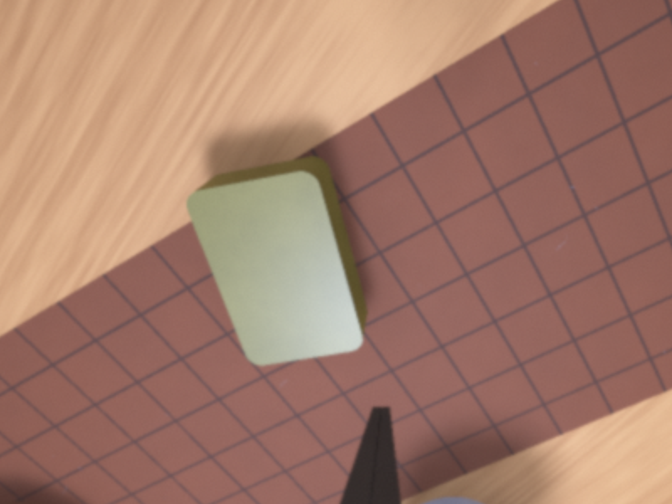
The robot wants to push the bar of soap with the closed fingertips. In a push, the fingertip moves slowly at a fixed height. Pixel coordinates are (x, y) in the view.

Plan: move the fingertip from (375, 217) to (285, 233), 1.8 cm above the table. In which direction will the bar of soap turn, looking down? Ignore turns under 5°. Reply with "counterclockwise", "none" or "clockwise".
counterclockwise
